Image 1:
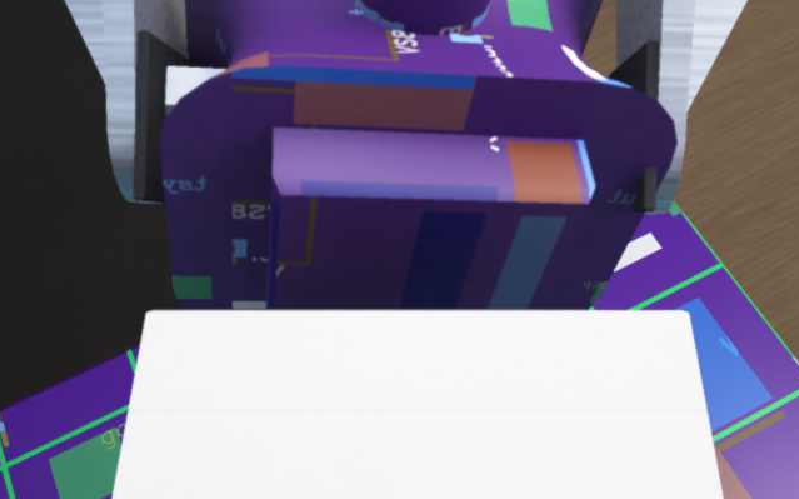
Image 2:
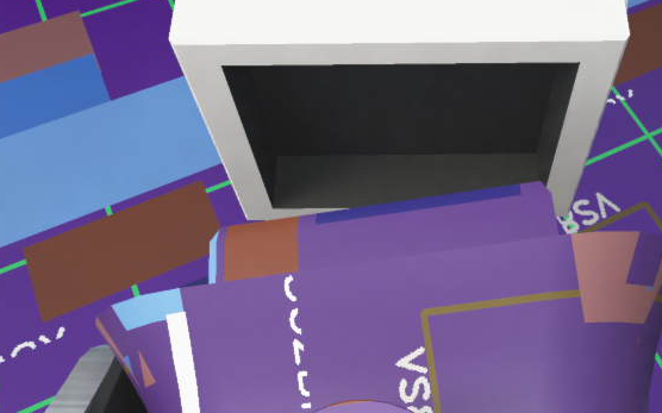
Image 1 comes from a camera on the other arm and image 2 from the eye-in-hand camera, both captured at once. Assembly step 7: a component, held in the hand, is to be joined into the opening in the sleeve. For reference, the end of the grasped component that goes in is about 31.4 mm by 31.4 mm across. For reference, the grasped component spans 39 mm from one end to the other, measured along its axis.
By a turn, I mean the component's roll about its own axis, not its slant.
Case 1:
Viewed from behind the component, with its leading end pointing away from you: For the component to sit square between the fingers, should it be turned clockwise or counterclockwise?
clockwise
